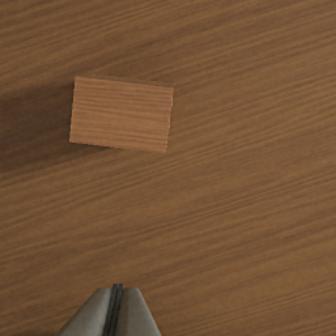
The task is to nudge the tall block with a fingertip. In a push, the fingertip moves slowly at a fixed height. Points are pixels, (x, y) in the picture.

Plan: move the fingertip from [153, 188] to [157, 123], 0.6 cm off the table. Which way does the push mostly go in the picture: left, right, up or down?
up

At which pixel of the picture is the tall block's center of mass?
[128, 109]

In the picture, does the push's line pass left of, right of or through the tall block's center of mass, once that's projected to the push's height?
Right of it

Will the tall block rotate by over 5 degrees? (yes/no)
yes
